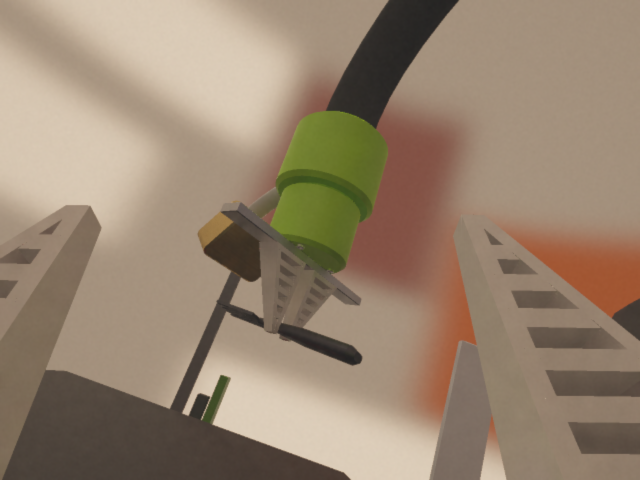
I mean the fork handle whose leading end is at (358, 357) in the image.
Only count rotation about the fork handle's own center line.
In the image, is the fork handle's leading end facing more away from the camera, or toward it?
toward
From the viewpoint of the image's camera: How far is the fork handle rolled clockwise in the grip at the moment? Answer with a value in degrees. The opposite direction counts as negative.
+11
